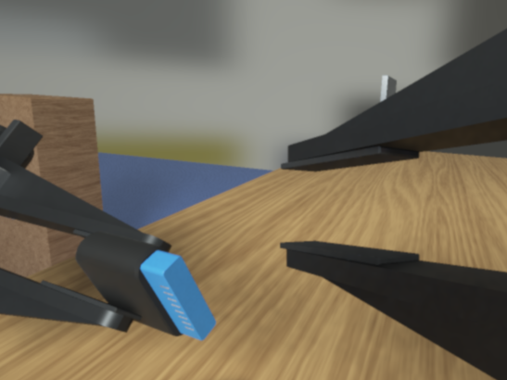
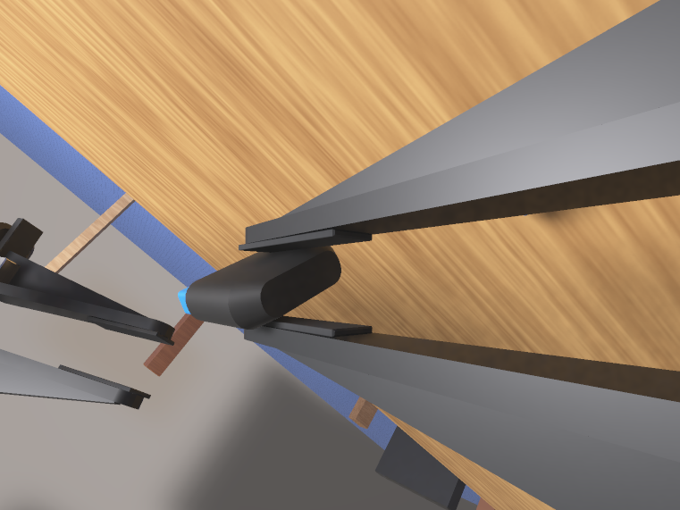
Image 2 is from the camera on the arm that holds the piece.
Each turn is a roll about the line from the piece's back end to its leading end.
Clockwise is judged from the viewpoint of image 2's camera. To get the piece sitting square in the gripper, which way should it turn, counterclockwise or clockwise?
clockwise
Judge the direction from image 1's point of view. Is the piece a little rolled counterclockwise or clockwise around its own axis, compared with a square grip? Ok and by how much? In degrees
clockwise, 25°
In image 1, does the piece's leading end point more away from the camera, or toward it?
toward
